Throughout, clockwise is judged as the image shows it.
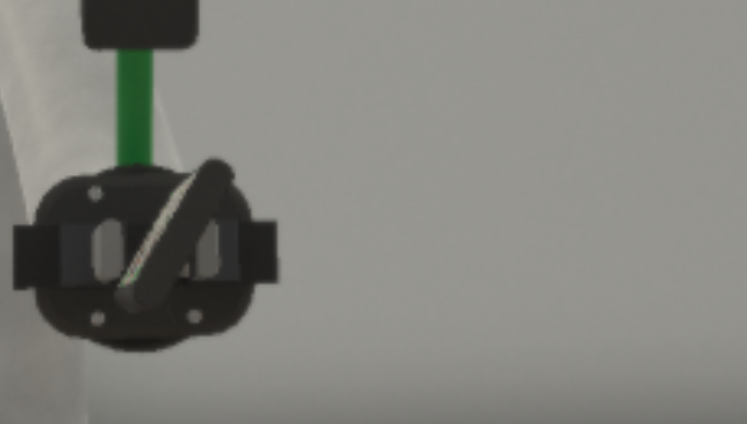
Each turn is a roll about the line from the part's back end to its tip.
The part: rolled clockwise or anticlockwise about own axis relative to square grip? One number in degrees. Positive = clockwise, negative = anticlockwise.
+31
